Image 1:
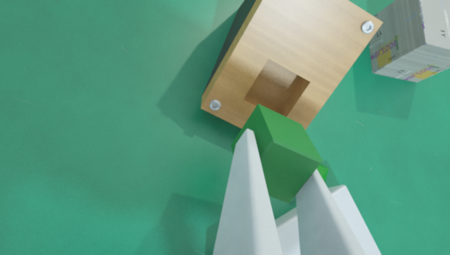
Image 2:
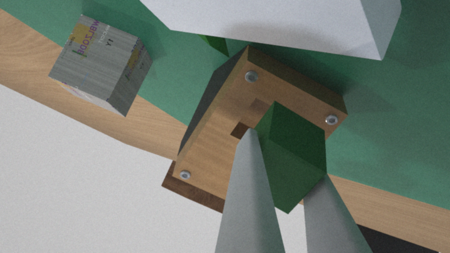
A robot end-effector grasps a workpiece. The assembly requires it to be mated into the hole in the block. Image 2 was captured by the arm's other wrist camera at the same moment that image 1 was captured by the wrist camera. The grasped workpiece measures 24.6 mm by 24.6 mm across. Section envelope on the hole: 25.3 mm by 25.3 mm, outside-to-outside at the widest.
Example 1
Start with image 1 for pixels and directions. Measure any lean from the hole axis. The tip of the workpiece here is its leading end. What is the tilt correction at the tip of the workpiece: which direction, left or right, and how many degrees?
Right, 4°
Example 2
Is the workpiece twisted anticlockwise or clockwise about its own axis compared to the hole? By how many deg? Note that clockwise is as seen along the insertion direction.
0°
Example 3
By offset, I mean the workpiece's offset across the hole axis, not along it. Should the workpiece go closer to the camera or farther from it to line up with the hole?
Closer
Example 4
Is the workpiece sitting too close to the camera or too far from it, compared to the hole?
Too far
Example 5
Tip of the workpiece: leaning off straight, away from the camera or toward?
Toward
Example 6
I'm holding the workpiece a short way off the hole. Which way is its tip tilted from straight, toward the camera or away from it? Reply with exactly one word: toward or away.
toward
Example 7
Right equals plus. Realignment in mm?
11 mm
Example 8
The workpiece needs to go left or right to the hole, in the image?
Right
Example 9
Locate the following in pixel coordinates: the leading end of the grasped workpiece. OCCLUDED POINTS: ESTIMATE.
(265, 133)
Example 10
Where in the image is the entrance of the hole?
(276, 91)
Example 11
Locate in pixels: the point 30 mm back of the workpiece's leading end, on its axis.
(280, 171)
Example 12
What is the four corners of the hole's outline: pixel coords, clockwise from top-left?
(268, 58), (310, 81), (283, 121), (242, 100)
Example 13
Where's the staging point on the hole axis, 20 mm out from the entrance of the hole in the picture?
(282, 106)
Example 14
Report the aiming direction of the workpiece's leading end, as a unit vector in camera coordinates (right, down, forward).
[-0.11, -0.50, 0.86]
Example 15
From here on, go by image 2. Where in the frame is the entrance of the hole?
(264, 128)
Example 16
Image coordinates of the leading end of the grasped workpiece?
(283, 135)
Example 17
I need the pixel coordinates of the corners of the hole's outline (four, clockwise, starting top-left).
(255, 97), (300, 121), (272, 155), (229, 134)
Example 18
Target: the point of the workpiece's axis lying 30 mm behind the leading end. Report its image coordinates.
(278, 177)
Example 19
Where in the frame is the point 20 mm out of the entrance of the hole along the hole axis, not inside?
(264, 153)
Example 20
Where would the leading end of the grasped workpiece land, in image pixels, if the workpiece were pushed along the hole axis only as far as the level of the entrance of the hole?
(281, 106)
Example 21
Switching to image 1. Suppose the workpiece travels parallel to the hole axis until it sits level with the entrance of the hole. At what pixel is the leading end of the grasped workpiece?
(260, 113)
